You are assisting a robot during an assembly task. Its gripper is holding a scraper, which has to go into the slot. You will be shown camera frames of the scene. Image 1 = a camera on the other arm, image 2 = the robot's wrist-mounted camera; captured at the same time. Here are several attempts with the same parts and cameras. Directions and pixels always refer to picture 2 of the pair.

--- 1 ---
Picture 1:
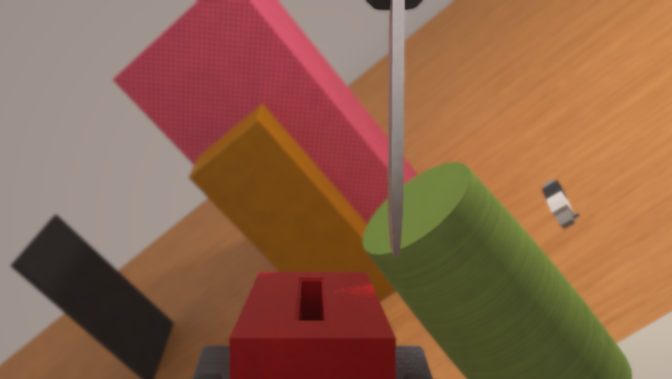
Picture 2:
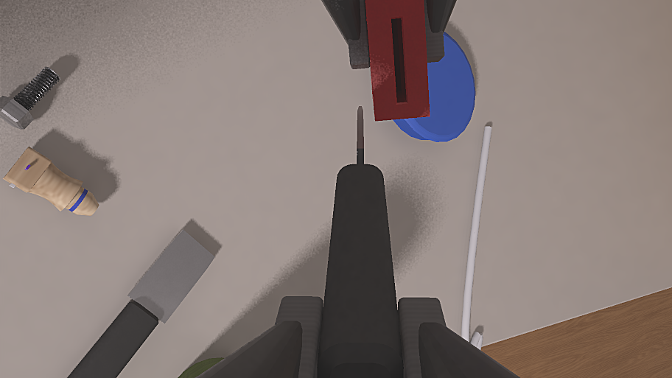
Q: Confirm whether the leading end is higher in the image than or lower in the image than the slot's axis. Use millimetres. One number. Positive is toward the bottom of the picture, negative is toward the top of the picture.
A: 28
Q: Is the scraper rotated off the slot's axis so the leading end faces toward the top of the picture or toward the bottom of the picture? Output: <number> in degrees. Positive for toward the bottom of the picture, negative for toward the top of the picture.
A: -4
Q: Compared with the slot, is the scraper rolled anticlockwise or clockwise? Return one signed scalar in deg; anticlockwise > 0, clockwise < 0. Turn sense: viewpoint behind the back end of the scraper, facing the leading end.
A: -5
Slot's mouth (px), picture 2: [399, 61]
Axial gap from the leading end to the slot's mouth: 3 mm

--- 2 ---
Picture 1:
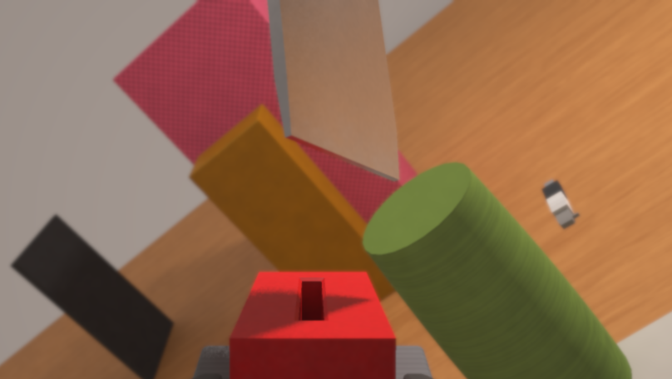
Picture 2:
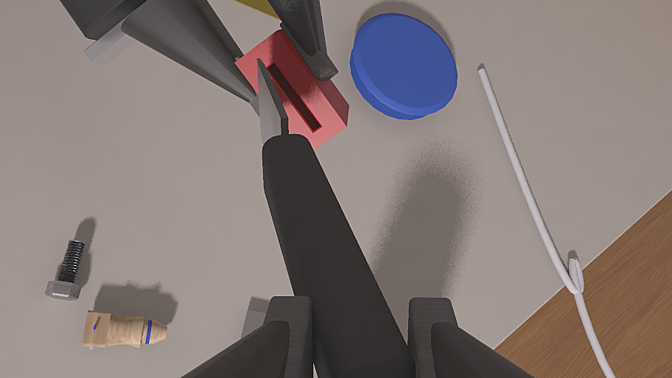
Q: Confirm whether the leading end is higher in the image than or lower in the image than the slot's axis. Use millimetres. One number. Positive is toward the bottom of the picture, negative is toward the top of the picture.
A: -4
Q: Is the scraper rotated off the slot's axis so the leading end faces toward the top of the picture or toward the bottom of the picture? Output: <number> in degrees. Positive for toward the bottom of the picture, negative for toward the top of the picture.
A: -13
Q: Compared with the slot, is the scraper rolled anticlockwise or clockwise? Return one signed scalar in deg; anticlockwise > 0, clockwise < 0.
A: -36
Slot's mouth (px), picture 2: [293, 97]
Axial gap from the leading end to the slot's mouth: 20 mm

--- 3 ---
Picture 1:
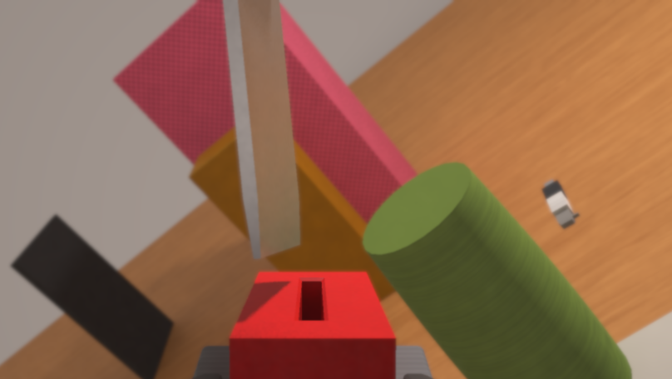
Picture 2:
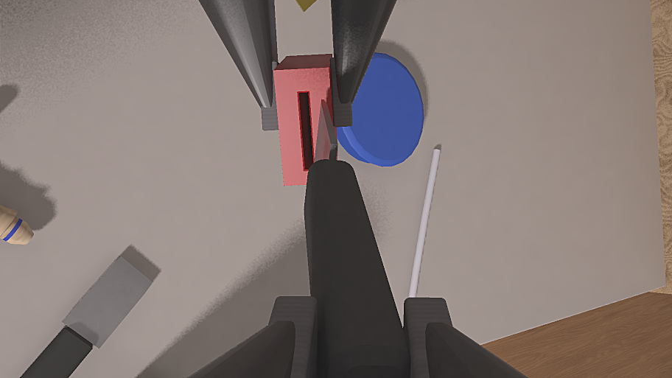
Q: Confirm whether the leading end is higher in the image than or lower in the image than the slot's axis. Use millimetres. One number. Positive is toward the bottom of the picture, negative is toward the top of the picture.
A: 0
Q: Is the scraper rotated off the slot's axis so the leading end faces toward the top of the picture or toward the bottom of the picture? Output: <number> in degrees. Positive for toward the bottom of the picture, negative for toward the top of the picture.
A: -5
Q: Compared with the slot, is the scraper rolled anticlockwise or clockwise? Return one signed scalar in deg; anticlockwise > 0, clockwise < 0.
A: -10
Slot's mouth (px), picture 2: [306, 132]
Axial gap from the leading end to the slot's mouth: 7 mm

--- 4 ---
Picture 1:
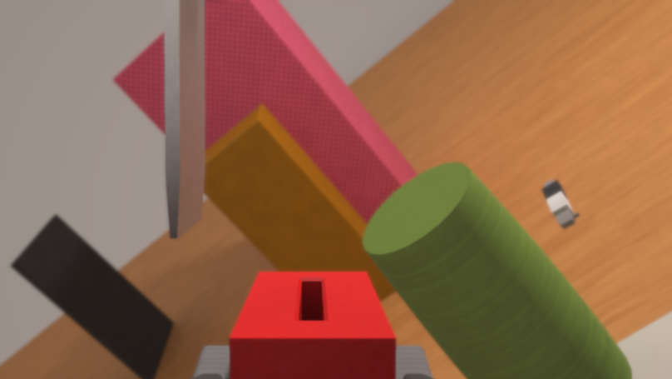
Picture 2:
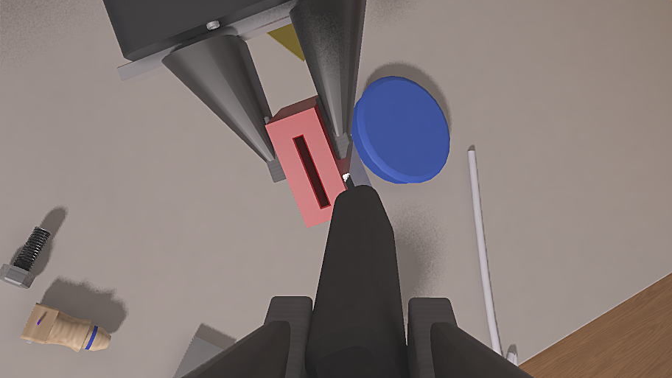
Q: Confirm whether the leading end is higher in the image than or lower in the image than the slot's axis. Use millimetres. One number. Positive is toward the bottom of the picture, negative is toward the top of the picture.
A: -2
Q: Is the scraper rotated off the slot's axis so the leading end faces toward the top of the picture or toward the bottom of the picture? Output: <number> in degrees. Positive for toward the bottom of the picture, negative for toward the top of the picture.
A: 0
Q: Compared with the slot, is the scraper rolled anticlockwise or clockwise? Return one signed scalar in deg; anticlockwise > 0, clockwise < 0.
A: 2
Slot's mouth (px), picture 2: [311, 172]
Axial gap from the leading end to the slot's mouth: 10 mm
